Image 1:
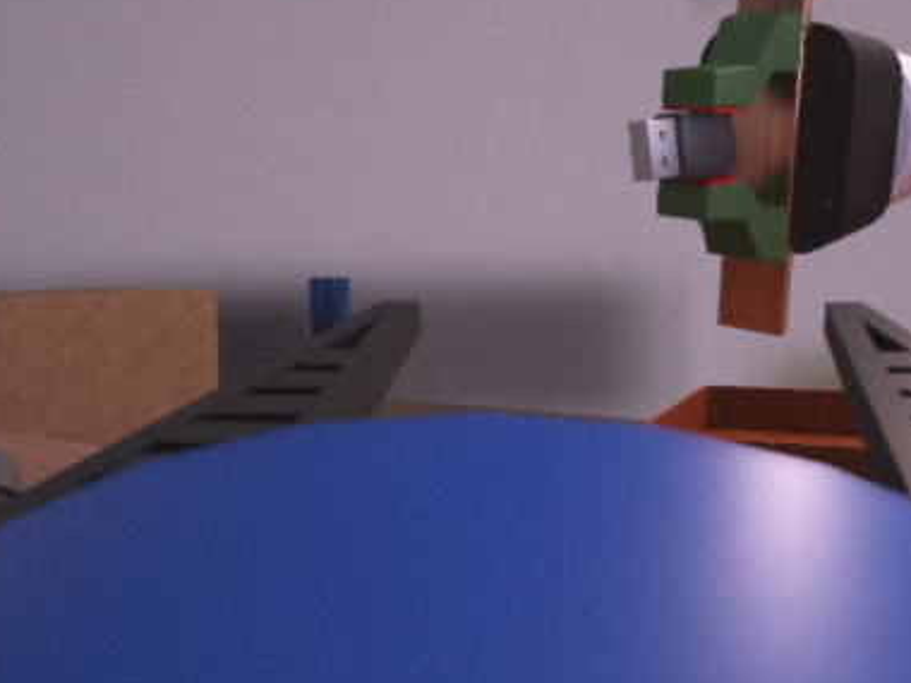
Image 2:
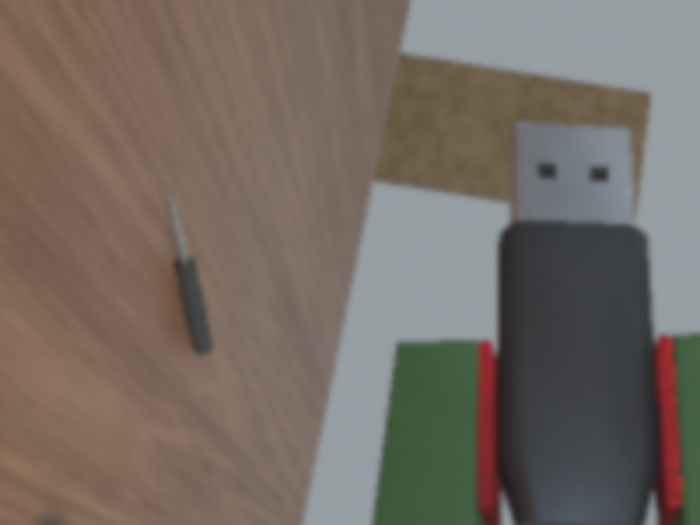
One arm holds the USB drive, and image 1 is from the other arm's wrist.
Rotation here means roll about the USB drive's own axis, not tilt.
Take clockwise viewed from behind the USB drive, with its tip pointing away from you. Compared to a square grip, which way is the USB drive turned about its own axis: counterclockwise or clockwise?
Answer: clockwise
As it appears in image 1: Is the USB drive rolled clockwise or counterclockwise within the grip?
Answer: counterclockwise
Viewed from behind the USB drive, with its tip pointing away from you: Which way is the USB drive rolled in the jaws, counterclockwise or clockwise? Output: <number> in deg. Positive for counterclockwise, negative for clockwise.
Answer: -10
